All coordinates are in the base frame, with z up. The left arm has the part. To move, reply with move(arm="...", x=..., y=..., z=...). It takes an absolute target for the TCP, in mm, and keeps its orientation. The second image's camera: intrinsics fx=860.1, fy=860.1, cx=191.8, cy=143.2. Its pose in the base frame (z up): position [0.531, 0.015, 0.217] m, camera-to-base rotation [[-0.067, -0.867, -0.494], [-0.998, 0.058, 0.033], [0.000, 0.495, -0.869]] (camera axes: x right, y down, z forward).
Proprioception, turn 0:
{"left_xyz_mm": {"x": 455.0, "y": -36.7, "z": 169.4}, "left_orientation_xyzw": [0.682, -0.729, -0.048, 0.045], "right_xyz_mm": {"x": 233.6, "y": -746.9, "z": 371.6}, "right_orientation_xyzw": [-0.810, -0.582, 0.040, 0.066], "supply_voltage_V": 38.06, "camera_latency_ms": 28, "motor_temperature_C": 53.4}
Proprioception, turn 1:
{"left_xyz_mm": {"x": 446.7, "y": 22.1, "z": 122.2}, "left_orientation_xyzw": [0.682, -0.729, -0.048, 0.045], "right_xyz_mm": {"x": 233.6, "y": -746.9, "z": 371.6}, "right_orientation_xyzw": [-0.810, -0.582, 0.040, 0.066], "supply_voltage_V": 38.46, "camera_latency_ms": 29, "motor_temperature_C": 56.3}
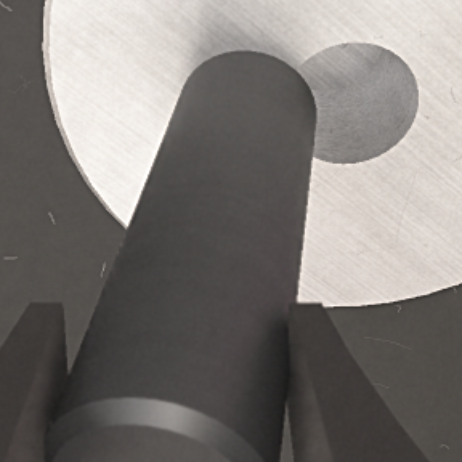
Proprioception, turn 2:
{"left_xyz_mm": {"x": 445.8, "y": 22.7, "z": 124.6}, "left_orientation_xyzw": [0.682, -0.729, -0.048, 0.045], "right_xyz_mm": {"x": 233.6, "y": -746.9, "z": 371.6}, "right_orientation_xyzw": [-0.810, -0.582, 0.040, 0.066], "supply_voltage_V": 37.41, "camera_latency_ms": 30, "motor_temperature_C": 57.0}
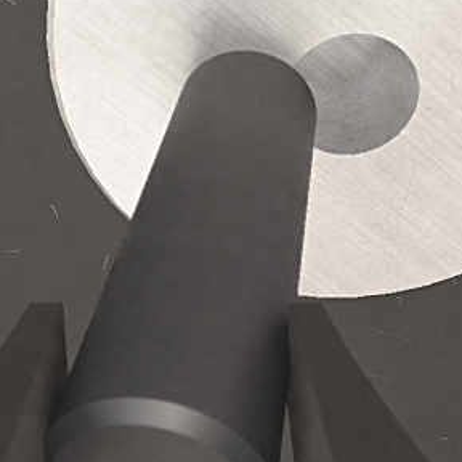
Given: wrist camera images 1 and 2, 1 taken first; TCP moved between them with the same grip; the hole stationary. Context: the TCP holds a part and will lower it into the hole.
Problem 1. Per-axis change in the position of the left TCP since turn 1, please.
{"x": -0.9, "y": 0.6, "z": 2.4}
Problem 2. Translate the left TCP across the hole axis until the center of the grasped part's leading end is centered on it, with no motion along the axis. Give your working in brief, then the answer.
Now at {"x": 445.8, "y": 22.7, "z": 124.6}
Move by {"x": -1.0, "y": -22.6, "z": 0.0}
x: 445.8 - 1.0 = 444.8
y: 22.7 - 22.6 = 0.1
z: 124.6 + 0.0 = 124.6
Answer: move(arm="left", x=444.8, y=0.1, z=124.6)
